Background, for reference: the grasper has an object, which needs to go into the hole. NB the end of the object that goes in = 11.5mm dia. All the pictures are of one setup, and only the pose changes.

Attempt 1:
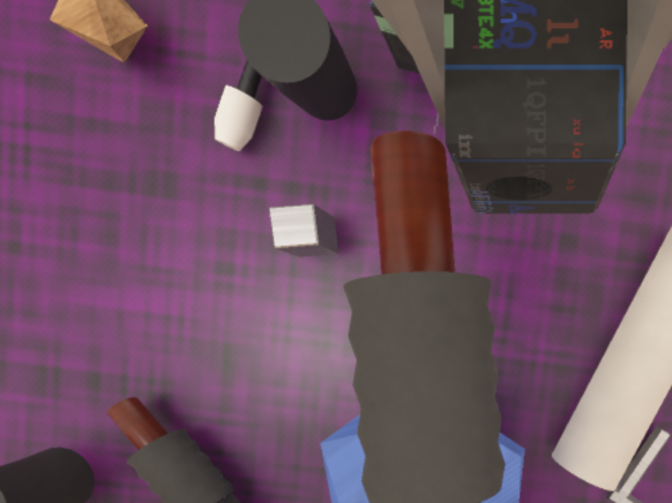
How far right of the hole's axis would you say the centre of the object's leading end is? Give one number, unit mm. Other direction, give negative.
-19.2
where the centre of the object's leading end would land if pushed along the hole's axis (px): [408, 144]

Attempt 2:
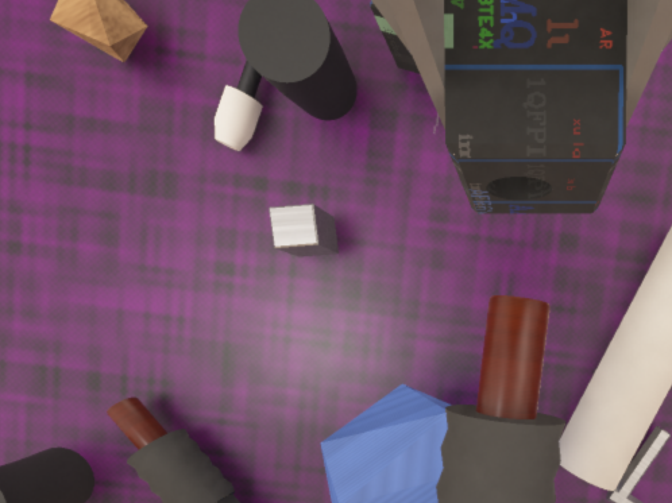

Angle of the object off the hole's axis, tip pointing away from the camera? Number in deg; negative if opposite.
0

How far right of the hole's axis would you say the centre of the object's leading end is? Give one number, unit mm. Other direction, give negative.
0.1
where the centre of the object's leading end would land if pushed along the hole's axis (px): [519, 175]

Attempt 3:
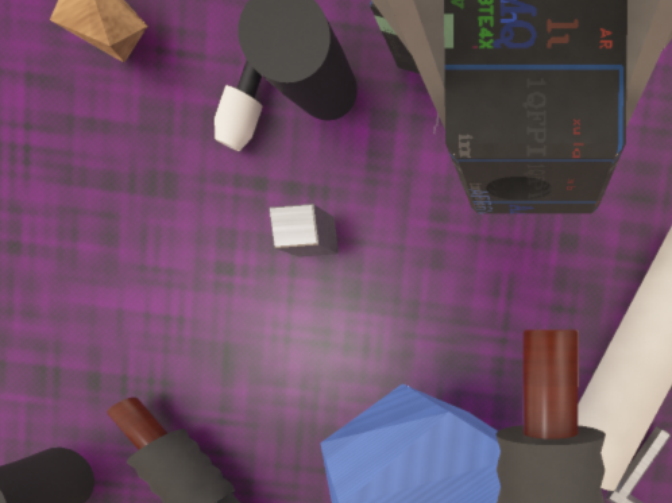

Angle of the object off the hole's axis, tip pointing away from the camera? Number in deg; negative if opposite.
-2

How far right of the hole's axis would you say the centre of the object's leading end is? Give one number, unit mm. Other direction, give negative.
6.4
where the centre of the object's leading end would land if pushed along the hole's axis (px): [551, 192]

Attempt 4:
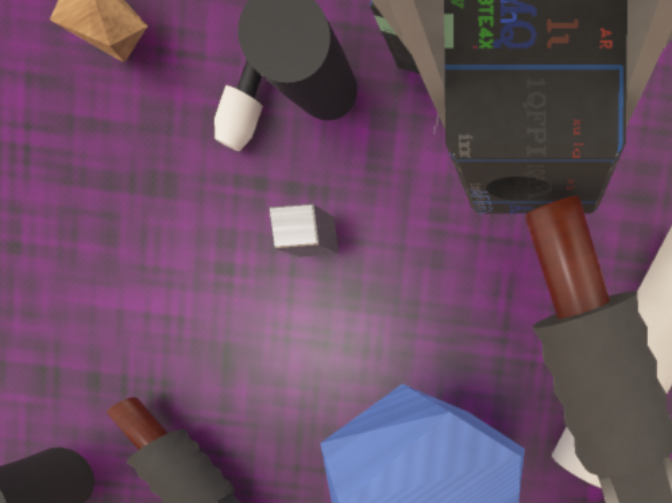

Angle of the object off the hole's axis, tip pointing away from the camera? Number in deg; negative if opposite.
-11

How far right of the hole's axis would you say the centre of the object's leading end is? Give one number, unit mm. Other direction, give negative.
6.4
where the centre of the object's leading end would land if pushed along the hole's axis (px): [551, 189]

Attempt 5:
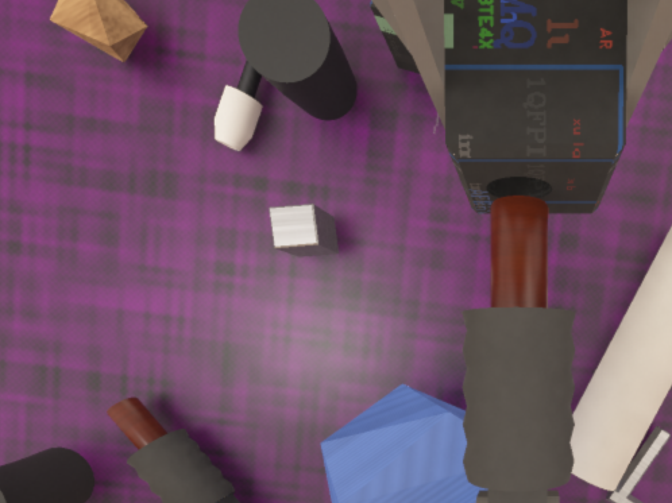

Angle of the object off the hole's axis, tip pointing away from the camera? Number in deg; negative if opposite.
0

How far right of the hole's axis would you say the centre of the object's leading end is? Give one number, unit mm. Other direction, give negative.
0.0
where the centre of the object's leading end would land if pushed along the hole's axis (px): [519, 190]

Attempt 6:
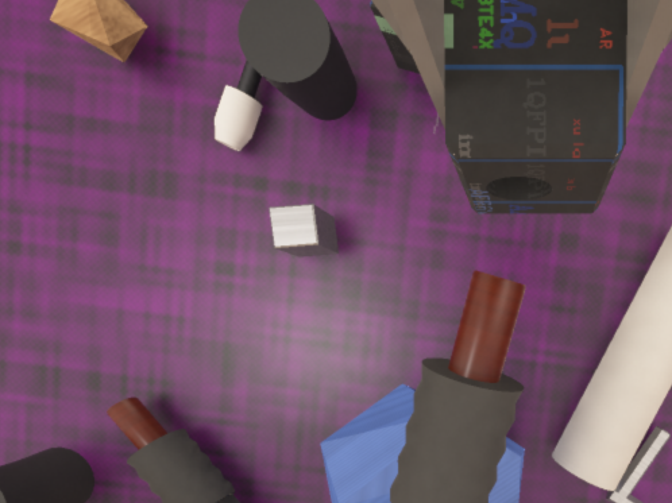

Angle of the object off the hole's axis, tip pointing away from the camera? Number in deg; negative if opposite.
-9

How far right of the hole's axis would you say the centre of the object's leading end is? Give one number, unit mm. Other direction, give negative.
-3.9
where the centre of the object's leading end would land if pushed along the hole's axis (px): [500, 197]
